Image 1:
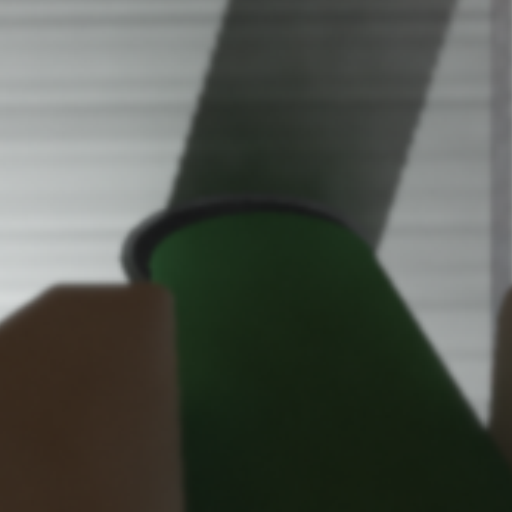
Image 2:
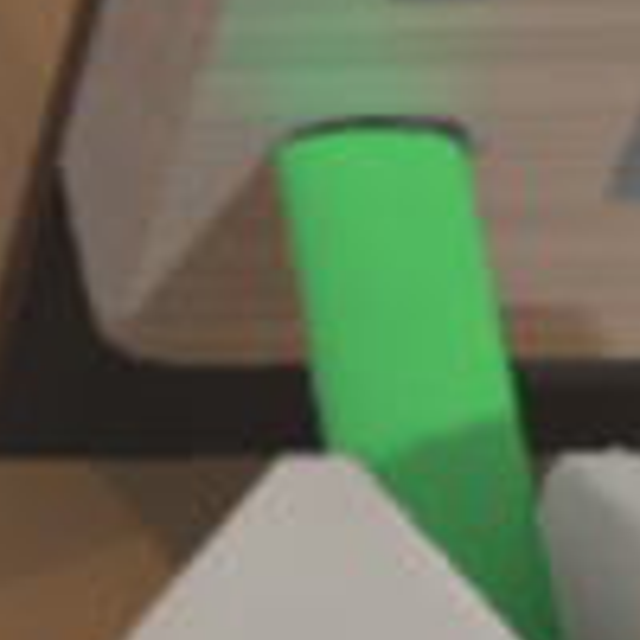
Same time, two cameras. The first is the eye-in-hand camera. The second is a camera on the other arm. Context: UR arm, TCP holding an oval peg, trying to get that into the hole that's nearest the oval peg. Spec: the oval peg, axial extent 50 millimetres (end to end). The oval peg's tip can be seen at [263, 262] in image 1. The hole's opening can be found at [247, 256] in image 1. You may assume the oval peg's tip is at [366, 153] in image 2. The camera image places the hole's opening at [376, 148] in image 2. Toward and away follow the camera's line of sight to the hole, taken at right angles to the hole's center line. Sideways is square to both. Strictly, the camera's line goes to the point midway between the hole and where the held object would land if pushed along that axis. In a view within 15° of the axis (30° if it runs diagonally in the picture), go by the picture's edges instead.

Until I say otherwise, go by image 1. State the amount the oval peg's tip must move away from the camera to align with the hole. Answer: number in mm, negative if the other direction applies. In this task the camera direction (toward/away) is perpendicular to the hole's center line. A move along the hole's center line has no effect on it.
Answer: 0

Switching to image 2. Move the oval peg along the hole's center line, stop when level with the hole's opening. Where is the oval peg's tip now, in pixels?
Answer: [364, 147]

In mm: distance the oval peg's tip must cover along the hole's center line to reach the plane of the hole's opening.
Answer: 0 mm

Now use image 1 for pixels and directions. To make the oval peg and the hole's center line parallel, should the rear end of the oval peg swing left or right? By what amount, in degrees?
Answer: 2.2° left

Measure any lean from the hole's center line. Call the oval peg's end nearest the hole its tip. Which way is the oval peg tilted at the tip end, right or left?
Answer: Left

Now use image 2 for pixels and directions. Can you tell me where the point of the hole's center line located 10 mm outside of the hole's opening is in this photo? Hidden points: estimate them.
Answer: [412, 274]

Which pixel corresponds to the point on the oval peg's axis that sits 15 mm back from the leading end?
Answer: [407, 361]

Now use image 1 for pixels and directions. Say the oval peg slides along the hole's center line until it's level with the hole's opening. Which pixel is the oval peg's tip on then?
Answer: [262, 259]

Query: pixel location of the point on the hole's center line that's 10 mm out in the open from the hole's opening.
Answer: [261, 333]

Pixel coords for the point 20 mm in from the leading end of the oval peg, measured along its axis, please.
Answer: [307, 381]

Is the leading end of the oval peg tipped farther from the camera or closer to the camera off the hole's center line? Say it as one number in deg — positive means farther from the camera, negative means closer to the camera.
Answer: +6.4

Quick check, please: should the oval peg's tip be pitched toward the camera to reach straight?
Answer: Yes

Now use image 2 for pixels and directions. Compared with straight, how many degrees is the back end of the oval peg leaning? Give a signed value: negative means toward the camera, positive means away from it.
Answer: +5.7°

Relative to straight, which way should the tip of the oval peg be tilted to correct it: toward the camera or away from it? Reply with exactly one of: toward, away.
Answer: away

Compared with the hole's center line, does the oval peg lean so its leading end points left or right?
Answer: right

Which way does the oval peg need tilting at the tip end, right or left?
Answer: Left
